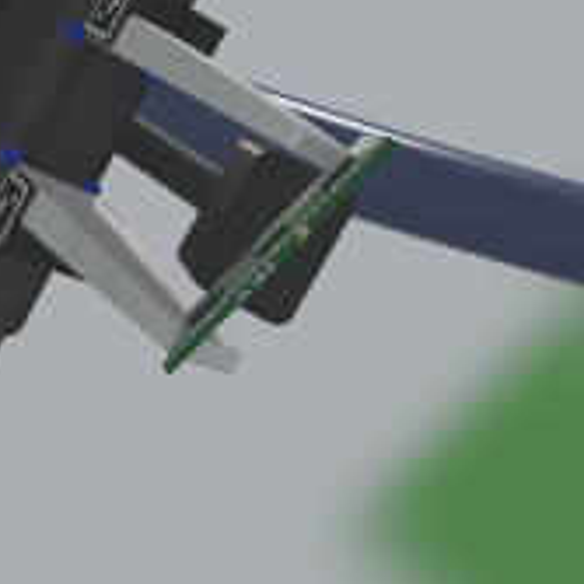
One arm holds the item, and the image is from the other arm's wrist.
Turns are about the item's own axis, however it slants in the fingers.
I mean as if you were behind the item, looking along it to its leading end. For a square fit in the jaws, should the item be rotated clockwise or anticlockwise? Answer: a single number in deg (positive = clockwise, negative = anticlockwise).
16
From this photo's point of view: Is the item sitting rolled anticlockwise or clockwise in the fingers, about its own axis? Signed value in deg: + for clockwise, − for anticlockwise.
16
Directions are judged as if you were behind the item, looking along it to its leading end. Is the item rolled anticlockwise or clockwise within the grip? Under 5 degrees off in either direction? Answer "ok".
anticlockwise
